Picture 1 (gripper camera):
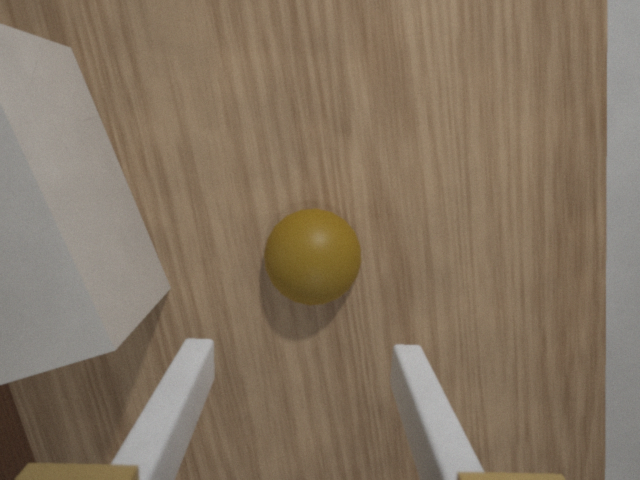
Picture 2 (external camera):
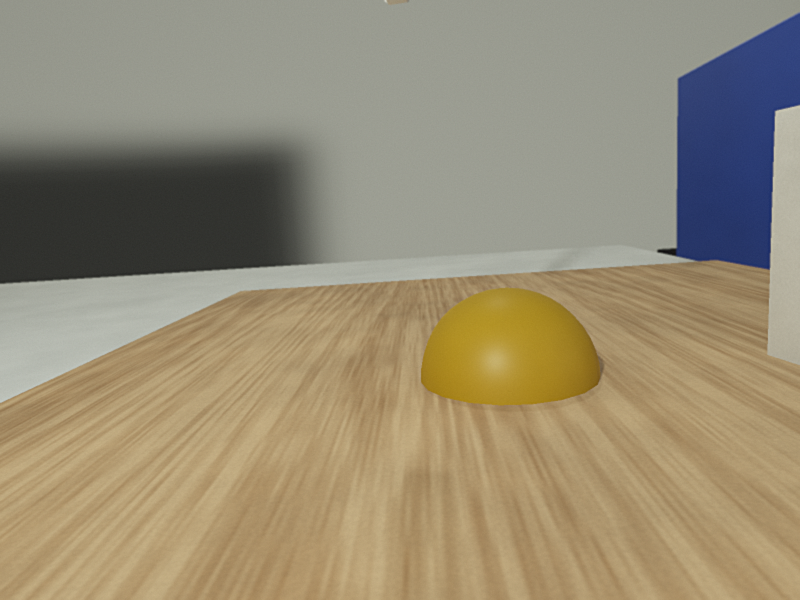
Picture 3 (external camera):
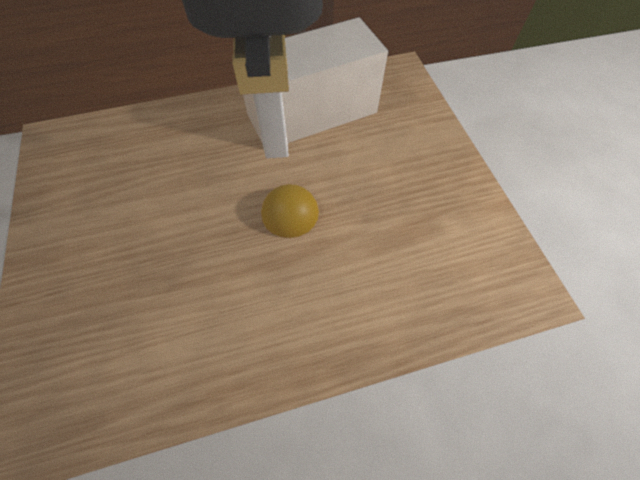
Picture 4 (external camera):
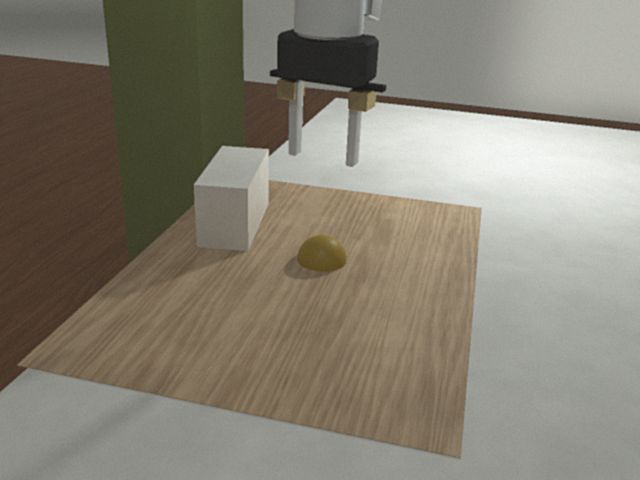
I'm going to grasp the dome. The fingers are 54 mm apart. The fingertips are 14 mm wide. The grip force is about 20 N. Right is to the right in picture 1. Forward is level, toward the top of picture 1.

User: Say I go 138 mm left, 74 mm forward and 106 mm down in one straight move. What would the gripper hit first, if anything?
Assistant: The block
